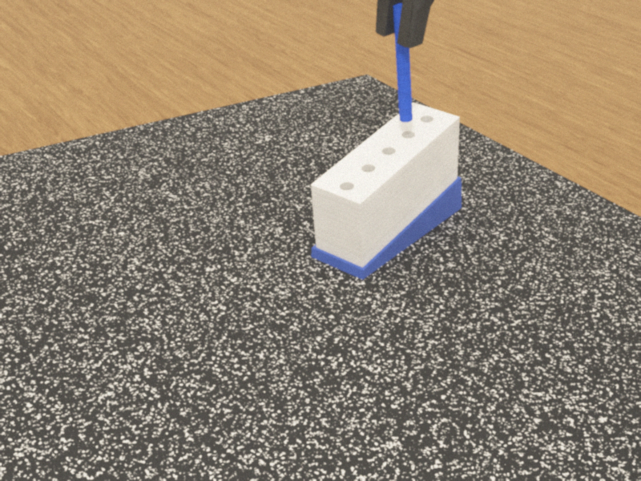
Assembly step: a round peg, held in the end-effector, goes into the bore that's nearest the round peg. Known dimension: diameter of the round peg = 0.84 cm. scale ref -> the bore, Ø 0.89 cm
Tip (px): (406, 119)
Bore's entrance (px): (408, 134)
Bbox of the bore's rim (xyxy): [401, 131, 415, 138]
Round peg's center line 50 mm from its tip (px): (402, 45)
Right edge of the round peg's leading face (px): (412, 118)
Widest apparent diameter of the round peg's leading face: 13 px
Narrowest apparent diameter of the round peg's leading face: 6 px
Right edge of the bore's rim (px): (415, 134)
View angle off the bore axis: 57.6°
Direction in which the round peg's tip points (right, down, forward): [0.11, 0.81, 0.58]
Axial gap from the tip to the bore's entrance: 12.0 mm
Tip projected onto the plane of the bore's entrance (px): (406, 135)

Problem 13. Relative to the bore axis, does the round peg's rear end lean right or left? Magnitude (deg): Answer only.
Left, 2.5°

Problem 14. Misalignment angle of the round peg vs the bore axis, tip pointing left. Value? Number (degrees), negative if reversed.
-2.5

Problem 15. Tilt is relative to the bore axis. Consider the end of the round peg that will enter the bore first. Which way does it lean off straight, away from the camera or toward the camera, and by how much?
Toward the camera, 3.6°

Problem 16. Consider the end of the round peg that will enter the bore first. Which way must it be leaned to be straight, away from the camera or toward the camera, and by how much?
Away from the camera, 3.6°
